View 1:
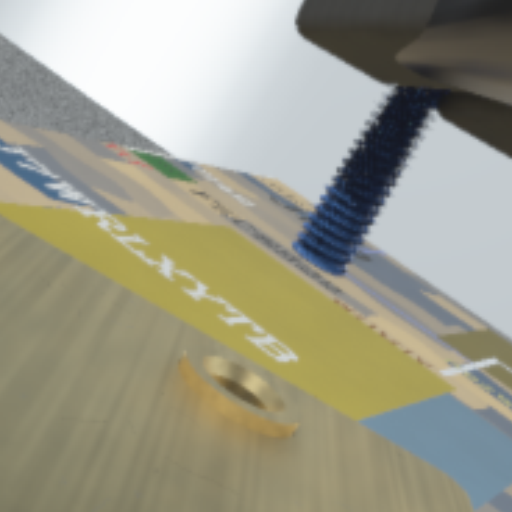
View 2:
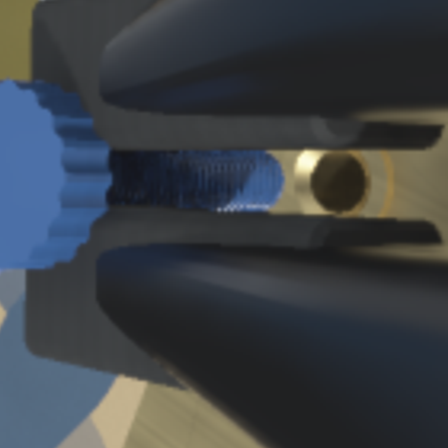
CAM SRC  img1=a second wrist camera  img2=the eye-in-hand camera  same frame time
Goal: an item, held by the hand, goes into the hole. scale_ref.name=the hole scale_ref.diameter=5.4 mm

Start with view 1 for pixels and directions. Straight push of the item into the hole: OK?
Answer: Yes. It's lined up and straight, so guide it straight in.
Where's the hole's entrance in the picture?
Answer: (244, 383)
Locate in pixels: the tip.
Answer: (316, 261)
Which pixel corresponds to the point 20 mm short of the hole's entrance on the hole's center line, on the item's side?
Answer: (377, 159)
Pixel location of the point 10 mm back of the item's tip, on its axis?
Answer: (383, 149)
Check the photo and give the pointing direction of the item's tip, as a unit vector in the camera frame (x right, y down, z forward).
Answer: [-0.51, 0.86, -0.05]
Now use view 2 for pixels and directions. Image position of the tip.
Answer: (258, 180)
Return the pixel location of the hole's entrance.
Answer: (331, 181)
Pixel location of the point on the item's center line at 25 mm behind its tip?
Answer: (43, 174)
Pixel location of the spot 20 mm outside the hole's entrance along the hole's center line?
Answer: (188, 178)
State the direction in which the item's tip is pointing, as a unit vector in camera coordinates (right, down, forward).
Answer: [0.68, 0.06, 0.73]
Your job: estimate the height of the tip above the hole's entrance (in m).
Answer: 0.0108 m
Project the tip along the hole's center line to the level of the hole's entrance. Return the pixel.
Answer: (331, 181)
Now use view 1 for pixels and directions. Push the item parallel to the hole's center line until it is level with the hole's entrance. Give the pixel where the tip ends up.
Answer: (244, 383)
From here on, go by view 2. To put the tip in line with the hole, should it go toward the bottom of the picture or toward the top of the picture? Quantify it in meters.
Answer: 0.0000 m
